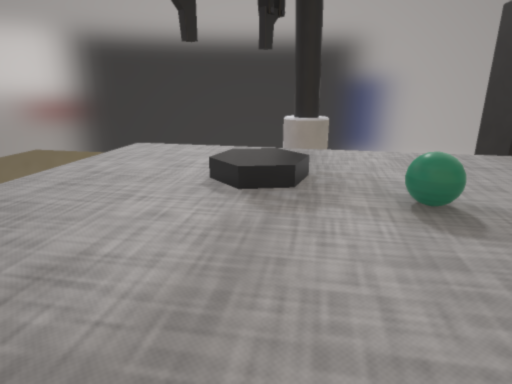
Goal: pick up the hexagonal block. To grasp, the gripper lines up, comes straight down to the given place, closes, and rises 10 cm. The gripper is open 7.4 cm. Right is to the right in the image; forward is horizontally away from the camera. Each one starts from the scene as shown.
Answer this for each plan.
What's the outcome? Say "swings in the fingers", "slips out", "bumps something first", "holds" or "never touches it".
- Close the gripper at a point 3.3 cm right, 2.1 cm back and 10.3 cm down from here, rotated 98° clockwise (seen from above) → bumps something first
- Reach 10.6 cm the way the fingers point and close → slips out
